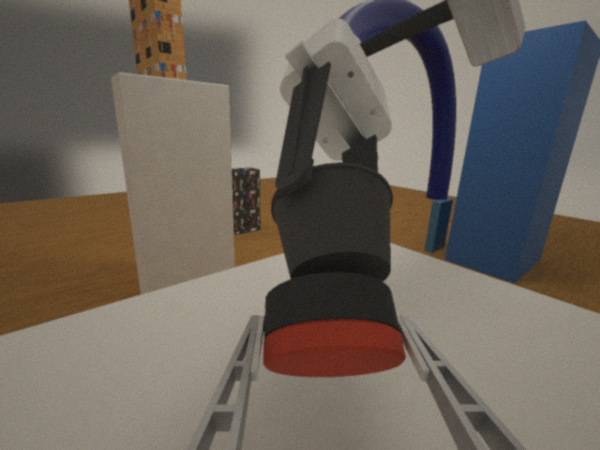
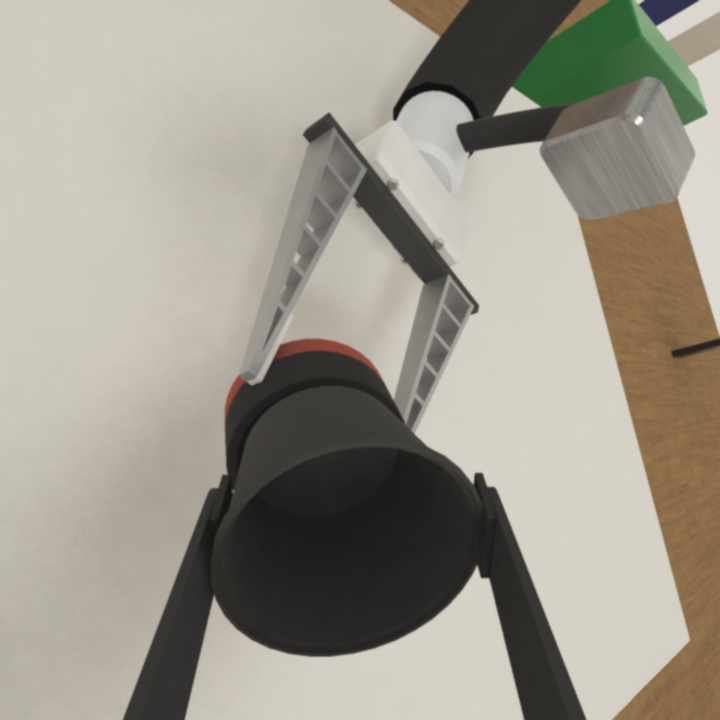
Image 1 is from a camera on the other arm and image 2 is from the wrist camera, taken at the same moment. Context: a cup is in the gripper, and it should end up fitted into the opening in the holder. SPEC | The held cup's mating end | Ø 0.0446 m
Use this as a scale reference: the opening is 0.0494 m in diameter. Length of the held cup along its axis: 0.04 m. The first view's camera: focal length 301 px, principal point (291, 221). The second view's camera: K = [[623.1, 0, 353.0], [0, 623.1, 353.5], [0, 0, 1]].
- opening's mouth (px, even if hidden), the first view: (327, 299)
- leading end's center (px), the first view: (339, 276)
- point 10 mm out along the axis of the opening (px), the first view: (325, 278)
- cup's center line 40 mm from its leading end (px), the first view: (330, 206)
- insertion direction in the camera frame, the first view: [0.02, 0.81, -0.58]
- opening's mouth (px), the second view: (320, 458)
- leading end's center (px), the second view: (323, 455)
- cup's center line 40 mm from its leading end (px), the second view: (354, 559)
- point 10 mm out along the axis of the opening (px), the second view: (325, 478)
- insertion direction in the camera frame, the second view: [-0.21, -0.44, 0.88]
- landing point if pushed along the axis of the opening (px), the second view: (318, 437)
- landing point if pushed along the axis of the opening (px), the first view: (342, 295)
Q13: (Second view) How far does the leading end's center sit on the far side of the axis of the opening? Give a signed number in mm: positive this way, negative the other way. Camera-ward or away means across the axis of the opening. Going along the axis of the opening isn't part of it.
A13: -7.3
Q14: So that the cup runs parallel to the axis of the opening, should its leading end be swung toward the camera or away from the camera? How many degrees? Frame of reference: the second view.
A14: away, 0.6°
